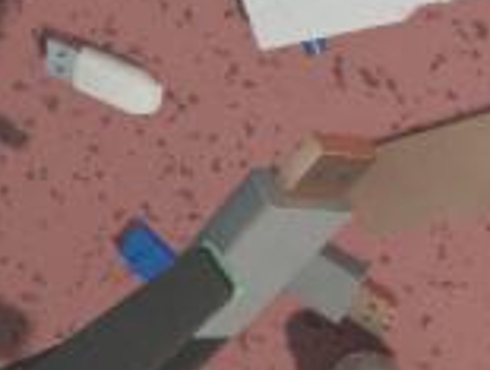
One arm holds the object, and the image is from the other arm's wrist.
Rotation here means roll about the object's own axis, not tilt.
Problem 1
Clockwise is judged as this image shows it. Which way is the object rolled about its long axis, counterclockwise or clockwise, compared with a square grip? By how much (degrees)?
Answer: clockwise, 23 degrees
